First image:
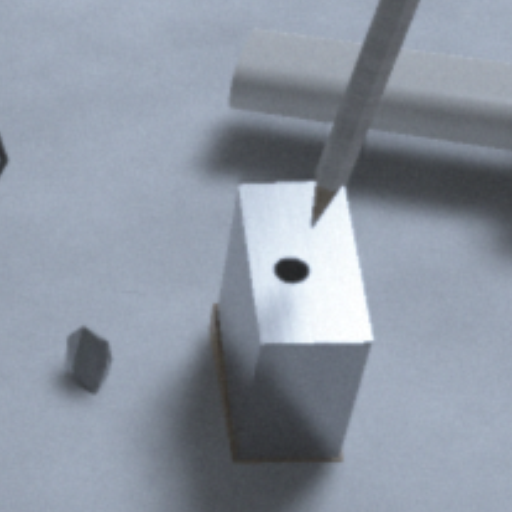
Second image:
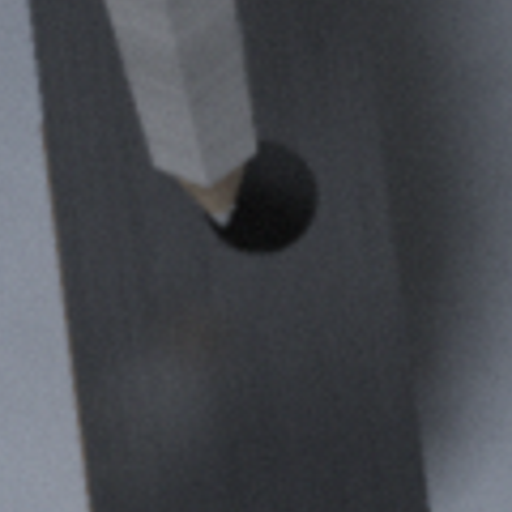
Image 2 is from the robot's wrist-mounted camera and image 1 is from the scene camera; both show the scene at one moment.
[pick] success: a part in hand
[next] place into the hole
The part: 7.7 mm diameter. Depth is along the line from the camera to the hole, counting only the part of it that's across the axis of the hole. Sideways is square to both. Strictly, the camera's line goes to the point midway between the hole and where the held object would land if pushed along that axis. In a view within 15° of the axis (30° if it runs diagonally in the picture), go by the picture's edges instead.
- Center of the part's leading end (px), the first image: (311, 228)
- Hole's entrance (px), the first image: (291, 270)
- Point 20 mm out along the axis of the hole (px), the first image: (303, 213)
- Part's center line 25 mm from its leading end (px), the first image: (338, 158)
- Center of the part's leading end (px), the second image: (222, 219)
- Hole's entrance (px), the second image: (260, 197)
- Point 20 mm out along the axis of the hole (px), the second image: (270, 115)
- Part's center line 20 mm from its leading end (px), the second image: (200, 119)
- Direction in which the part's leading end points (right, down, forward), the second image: [0.18, 0.09, 0.98]
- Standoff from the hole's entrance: 10.5 mm
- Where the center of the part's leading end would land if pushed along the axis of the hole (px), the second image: (220, 256)
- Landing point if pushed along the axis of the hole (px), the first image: (304, 257)
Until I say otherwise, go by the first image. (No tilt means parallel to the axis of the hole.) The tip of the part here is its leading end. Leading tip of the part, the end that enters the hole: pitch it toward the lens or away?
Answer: Toward the lens
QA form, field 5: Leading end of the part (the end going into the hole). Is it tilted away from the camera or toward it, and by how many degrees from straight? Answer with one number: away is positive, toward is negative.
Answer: 2.1°
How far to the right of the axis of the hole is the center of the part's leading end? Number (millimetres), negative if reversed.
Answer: 2.4
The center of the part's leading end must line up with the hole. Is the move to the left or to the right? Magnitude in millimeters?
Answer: 2.4 mm left
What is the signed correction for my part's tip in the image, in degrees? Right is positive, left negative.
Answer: 5.5°
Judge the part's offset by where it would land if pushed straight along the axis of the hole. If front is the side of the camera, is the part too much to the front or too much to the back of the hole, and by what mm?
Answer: Too much to the back, 4.9 mm.
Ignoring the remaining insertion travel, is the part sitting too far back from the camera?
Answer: Yes.
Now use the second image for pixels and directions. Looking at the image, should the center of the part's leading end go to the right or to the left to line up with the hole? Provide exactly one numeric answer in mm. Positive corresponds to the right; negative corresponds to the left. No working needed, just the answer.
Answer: 2.6
